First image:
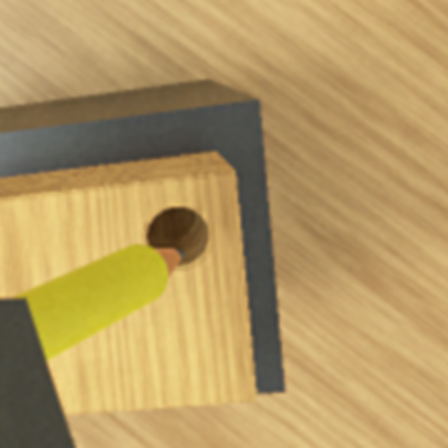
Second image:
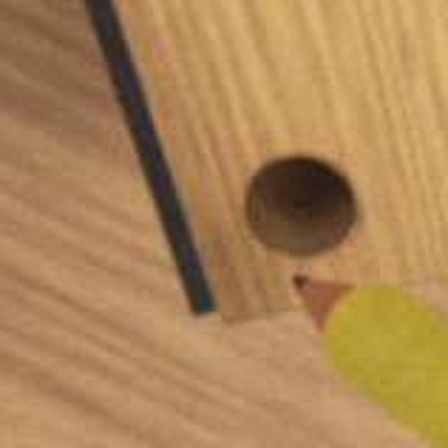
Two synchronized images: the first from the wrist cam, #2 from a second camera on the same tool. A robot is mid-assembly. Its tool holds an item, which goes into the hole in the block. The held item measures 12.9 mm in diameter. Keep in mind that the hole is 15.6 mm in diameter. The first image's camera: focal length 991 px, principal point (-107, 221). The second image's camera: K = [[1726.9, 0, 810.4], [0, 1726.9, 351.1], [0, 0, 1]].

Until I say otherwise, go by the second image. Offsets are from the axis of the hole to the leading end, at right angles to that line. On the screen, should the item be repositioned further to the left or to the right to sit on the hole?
It should be repositioned further to the left.

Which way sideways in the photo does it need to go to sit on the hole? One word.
left

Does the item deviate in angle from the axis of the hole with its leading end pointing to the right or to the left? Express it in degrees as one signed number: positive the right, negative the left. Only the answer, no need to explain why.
-25.3

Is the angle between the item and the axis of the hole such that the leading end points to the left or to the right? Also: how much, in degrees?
25.3 deg left

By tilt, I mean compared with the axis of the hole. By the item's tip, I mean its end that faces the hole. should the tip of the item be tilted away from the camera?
no

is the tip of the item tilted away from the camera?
yes
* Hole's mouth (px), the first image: (178, 237)
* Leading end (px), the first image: (182, 252)
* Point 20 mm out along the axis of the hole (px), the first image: (185, 254)
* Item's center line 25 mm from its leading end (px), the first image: (135, 275)
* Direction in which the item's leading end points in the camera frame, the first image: [0.62, -0.17, 0.77]
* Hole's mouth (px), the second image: (299, 211)
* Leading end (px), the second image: (296, 279)
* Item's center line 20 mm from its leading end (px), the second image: (362, 326)
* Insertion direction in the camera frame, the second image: [-0.19, -0.42, 0.89]
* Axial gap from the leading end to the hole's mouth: 23 mm
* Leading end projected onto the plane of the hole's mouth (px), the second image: (308, 217)
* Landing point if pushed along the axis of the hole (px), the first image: (173, 233)
